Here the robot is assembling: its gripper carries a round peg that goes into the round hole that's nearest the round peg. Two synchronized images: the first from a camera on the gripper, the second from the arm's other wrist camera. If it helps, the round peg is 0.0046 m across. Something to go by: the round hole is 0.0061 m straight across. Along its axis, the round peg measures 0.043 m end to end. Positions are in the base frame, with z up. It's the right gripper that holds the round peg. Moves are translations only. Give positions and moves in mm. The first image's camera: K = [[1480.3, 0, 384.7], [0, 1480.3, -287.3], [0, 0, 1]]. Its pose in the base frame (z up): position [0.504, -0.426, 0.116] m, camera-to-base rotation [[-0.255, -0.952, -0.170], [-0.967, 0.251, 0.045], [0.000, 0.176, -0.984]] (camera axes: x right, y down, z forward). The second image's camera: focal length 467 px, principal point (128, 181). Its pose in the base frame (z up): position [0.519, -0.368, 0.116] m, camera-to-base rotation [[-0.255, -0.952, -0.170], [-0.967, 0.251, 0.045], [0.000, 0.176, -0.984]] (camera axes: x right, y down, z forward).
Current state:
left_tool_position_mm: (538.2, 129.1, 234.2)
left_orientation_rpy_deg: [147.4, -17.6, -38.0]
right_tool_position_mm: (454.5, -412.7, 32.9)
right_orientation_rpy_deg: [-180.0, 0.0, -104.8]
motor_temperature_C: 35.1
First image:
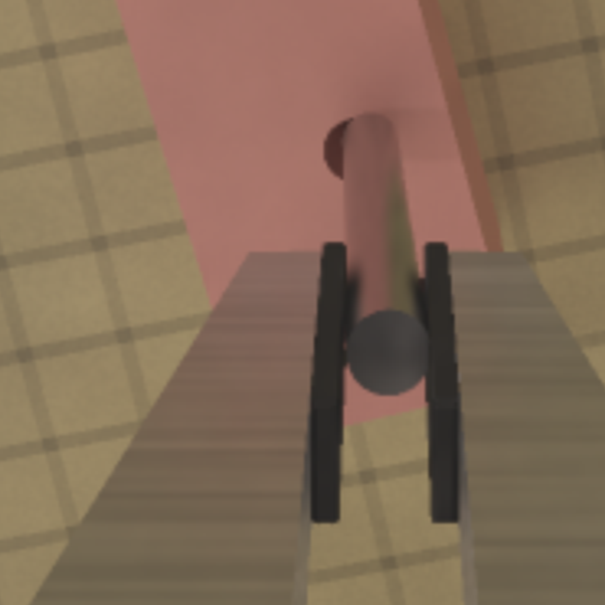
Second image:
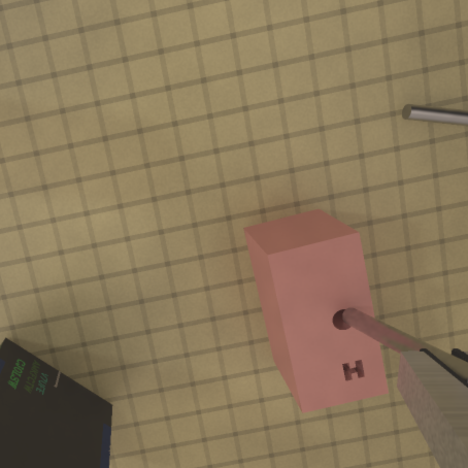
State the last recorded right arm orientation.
[-180.0, 0.0, -104.8]

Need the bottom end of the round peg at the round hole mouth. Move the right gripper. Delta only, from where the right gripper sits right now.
(-1.5, 1.4, -1.8)
